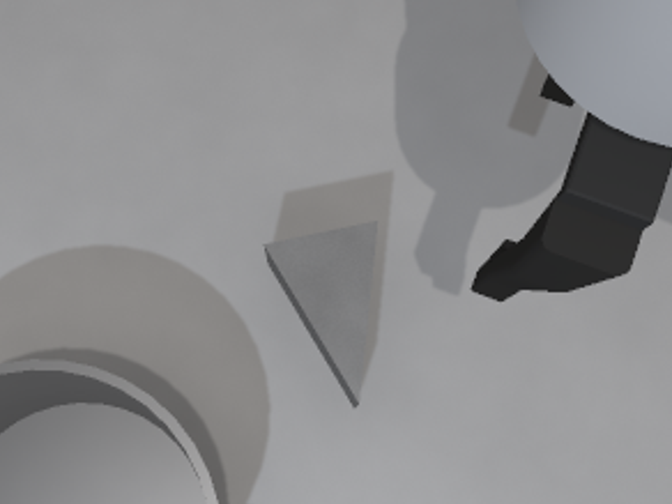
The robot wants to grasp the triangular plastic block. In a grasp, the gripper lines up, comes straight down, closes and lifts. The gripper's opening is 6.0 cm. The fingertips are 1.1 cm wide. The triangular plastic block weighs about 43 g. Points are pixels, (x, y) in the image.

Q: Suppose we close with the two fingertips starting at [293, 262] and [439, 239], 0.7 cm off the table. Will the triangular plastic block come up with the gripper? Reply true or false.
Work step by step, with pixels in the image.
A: Way in: a finger hits the triangular plastic block at [289, 261].
Answer: false
